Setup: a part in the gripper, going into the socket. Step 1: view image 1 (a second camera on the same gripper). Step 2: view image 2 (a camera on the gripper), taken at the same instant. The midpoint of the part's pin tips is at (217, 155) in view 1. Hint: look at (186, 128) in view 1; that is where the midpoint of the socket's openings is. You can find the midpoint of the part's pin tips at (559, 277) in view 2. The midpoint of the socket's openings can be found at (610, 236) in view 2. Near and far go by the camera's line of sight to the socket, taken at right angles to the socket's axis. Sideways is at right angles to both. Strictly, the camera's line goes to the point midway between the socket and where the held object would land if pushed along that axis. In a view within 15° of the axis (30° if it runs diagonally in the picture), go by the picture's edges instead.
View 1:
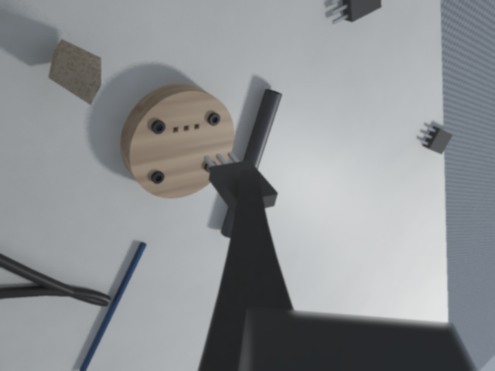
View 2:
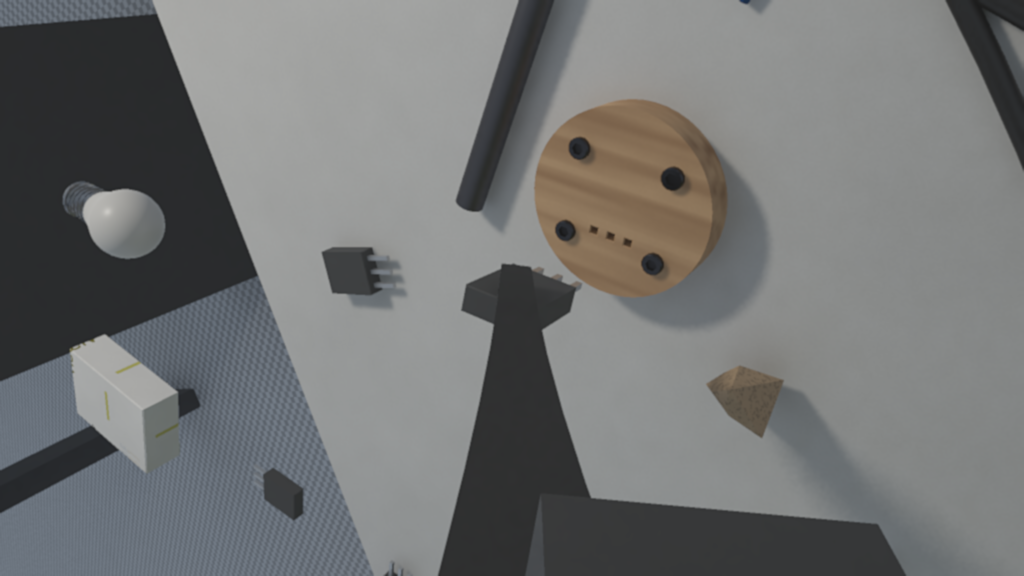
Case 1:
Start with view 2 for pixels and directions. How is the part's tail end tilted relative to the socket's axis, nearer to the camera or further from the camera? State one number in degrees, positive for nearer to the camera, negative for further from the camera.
+9
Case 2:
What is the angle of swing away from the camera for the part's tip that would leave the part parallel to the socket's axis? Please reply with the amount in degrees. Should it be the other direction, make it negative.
-9
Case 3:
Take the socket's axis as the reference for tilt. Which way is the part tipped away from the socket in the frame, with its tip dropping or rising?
dropping
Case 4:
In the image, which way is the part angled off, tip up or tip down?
Tip down
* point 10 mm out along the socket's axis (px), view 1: (197, 137)
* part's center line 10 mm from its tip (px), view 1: (229, 170)
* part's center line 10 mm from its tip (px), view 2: (540, 287)
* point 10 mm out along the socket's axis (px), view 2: (592, 248)
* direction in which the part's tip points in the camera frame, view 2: [0.48, -0.24, 0.85]
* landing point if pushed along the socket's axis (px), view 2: (615, 241)
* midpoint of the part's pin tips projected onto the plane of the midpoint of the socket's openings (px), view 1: (182, 127)
